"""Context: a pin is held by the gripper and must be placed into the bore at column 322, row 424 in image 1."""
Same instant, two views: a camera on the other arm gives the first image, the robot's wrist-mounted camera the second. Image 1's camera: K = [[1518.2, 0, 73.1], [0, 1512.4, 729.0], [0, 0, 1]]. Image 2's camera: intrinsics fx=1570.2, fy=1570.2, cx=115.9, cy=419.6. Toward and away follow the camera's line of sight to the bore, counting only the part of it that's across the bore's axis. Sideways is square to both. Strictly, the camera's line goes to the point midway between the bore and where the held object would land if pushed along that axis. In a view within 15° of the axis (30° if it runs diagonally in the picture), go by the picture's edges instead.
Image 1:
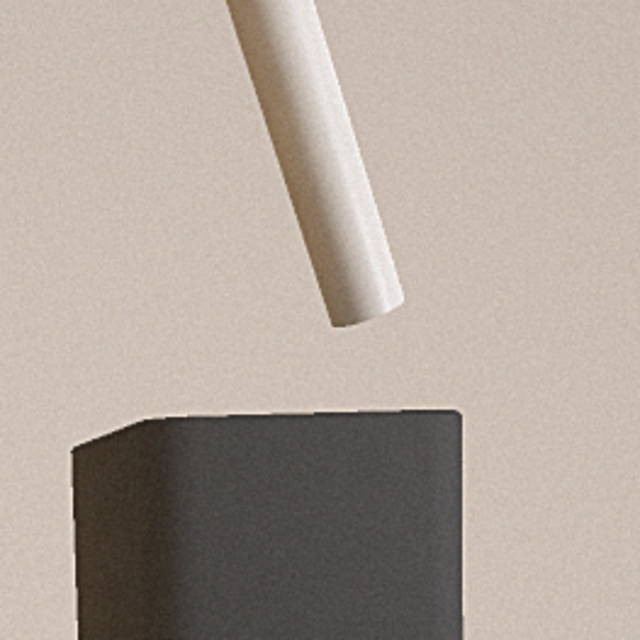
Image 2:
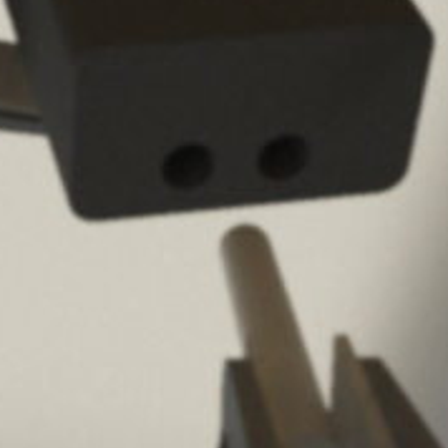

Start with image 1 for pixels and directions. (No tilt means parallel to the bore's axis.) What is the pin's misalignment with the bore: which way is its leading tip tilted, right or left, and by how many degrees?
Right, 17 degrees

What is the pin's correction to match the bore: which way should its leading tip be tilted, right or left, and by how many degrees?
Left, 17 degrees

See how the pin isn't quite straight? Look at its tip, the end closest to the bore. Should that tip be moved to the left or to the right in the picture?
Left

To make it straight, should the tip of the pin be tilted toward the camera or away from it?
The tip should be tilted 19° toward the camera.

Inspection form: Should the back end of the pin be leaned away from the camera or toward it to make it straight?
The back end should be leaned 19° away from the camera.

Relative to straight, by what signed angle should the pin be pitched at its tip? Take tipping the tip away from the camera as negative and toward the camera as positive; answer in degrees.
+19°

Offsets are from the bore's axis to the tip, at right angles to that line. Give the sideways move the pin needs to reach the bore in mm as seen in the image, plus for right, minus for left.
-4.1 mm

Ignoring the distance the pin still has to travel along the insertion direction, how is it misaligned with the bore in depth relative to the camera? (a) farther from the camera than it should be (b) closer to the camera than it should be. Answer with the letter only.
a
